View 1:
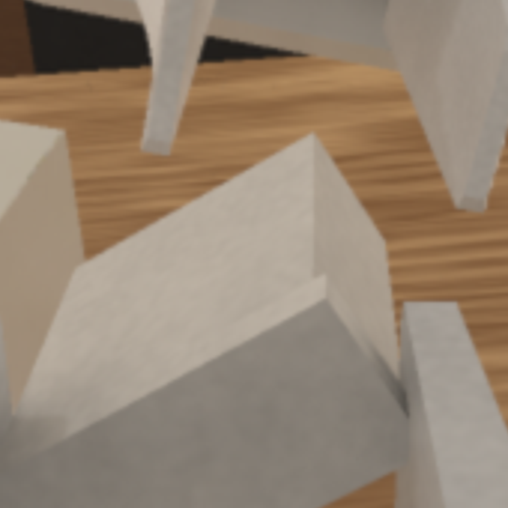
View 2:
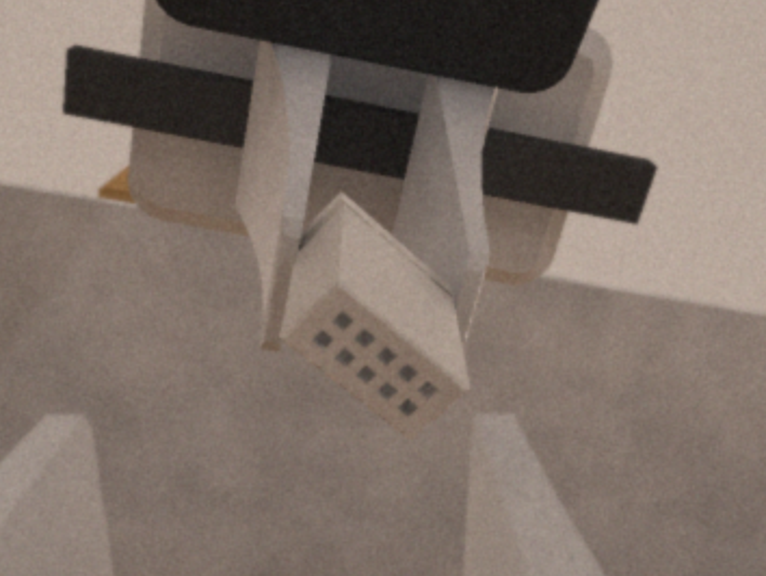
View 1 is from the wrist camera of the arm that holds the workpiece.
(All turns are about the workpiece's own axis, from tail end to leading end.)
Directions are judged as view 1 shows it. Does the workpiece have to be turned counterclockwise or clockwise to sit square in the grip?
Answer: Clockwise
